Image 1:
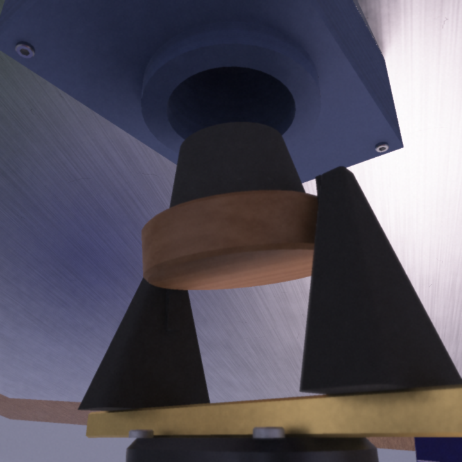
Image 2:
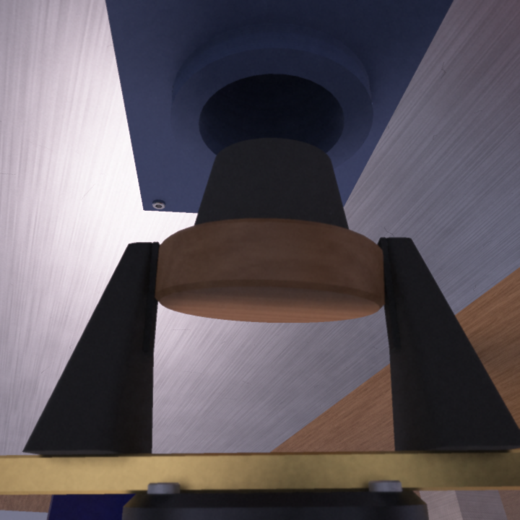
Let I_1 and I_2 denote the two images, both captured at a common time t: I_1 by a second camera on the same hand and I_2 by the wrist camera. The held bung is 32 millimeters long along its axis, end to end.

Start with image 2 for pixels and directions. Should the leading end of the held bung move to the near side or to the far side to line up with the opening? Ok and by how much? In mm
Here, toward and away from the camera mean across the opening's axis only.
0.1 mm to the far side
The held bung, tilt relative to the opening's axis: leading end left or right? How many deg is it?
3 degrees right
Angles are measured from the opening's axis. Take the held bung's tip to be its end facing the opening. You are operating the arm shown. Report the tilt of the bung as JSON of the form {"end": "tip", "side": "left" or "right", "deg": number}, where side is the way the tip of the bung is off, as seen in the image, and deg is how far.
{"end": "tip", "side": "right", "deg": 3}
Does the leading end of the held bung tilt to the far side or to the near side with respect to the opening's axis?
Near side
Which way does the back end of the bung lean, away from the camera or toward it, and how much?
Away from the camera, 10 degrees.
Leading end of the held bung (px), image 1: [231, 148]
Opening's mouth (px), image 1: [231, 115]
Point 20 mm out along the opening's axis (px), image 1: [231, 179]
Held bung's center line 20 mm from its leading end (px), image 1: [239, 223]
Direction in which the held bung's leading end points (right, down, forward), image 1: [-0.10, -0.95, 0.28]
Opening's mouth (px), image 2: [271, 128]
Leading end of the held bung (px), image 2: [272, 166]
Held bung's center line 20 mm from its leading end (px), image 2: [270, 251]
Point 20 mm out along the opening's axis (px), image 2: [273, 201]
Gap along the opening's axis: 11.0 mm
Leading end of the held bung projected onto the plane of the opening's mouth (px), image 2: [271, 128]
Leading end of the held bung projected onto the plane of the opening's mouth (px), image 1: [231, 114]
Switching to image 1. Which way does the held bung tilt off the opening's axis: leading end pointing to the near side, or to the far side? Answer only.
Near side
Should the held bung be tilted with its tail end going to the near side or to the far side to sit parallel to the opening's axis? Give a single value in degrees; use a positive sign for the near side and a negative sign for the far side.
9
